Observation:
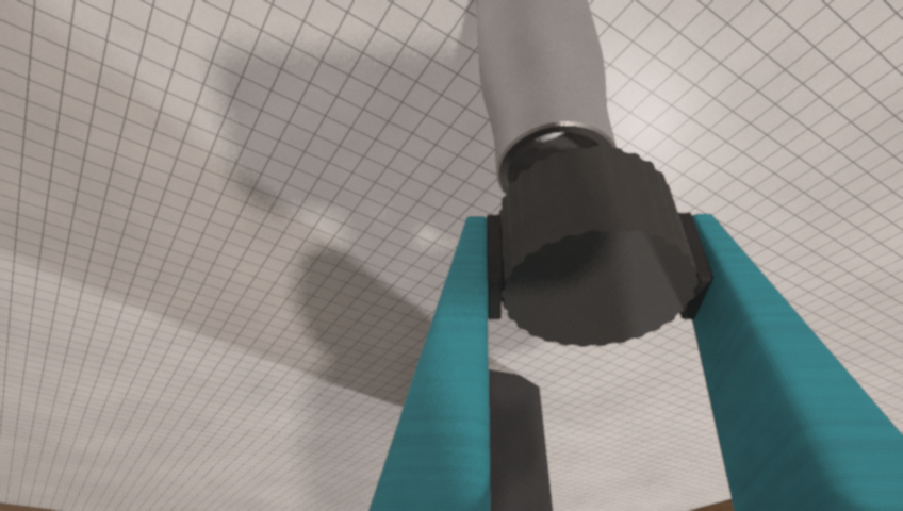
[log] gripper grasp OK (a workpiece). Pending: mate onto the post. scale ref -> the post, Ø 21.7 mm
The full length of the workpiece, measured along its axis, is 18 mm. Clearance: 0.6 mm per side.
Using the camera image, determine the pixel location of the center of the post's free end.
(557, 171)

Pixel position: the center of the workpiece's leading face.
(583, 213)

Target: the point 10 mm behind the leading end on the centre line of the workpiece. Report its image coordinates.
(590, 257)

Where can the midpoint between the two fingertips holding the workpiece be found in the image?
(583, 233)

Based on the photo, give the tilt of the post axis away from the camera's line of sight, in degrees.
44.6

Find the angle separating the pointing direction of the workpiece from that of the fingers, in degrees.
0.0

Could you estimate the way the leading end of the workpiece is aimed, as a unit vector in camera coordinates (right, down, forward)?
[0.04, -0.75, 0.66]

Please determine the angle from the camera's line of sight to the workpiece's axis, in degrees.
45.3

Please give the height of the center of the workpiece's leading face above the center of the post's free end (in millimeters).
8.6

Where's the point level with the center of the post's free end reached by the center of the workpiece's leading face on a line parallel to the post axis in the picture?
(576, 178)

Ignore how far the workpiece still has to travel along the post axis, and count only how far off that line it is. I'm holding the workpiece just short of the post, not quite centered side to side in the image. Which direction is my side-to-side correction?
Leftward.

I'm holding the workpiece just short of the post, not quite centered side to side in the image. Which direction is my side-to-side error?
Rightward.

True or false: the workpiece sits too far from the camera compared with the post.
True

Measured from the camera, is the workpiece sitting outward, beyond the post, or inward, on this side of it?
Outward

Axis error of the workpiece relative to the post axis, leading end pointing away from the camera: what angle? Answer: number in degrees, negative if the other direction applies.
3.8

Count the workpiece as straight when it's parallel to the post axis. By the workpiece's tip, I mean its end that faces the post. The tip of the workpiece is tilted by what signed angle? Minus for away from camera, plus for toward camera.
-3.8°

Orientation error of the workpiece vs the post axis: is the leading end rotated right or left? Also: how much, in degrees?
0.9° right
